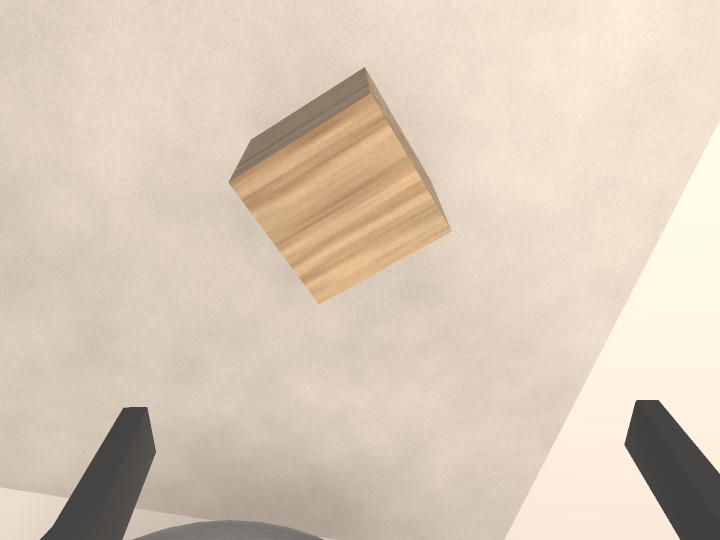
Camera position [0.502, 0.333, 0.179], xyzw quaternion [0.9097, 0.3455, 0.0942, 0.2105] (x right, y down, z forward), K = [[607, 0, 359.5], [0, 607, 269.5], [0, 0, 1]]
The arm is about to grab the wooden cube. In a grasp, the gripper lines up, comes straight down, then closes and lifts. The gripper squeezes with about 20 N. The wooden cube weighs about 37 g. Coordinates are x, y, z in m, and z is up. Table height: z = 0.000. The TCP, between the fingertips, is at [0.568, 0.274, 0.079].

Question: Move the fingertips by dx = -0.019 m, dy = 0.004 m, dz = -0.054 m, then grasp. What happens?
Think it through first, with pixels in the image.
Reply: Open fingertips: [155, 253] and [520, 251]
Their height above the table: 0.025 m
Way in: clear.
The fingers overlap it by 0.015 m from their tips.
They meet a corner or a slope.
That's too steep for friction to hold.
Answer: It slips out as the fingers close.
